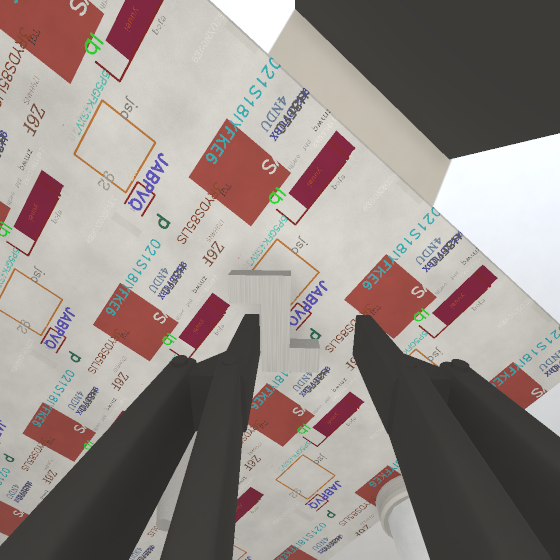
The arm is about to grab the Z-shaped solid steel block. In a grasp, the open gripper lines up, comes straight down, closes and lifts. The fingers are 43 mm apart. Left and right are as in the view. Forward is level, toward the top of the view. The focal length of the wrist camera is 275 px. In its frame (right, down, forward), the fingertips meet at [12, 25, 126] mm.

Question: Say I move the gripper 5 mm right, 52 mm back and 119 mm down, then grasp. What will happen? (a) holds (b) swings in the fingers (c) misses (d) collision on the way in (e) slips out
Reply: d

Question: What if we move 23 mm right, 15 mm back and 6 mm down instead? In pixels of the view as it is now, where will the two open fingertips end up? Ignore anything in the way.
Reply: [308, 356] and [396, 357]

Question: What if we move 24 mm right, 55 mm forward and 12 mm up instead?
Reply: [321, 212] and [443, 212]
